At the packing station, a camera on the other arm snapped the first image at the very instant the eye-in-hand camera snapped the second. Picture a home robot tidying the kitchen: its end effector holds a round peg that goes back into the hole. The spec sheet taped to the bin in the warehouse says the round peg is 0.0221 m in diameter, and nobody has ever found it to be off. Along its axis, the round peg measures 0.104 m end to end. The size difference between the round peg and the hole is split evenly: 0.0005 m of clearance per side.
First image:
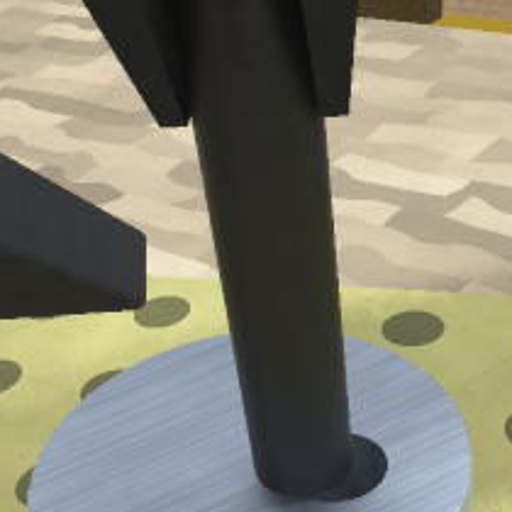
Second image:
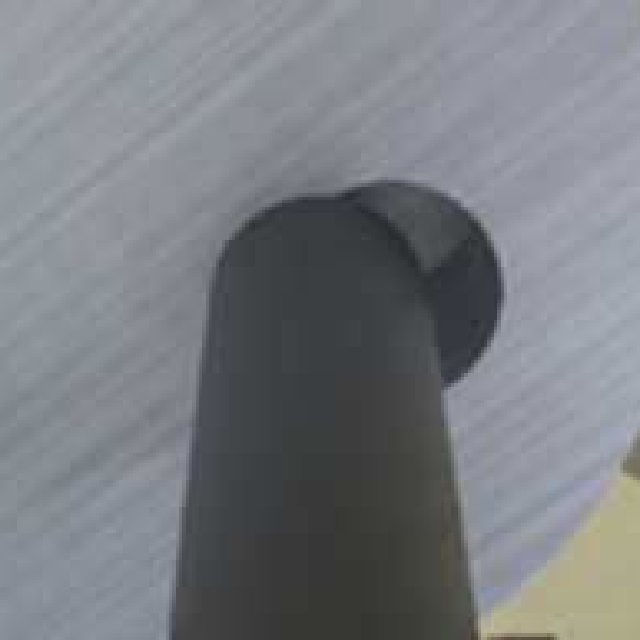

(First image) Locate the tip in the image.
(304,466)

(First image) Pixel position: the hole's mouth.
(335,466)

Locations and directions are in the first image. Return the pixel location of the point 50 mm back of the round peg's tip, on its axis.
(278,270)

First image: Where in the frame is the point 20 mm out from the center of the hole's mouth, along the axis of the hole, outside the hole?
(328,395)

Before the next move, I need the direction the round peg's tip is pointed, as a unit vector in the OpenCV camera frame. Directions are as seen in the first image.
[0.12, 0.72, 0.68]

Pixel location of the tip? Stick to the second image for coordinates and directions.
(318,301)

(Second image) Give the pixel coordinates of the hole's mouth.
(389,295)

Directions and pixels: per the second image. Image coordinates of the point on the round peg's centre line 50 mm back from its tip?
(321,496)

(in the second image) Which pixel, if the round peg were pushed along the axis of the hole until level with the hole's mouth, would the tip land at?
(318,301)

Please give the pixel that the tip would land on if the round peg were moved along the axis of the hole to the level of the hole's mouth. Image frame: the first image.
(304,467)

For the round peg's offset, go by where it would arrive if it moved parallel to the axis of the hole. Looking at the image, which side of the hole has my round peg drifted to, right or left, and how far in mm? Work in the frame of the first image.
Left, 7.1 mm

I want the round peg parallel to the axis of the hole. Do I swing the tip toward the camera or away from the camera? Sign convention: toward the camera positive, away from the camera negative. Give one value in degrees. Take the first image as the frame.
0.0

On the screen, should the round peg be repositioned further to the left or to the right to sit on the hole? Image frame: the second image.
It should be repositioned further to the right.

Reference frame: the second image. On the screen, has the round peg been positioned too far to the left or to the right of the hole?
It has been positioned too far to the left.
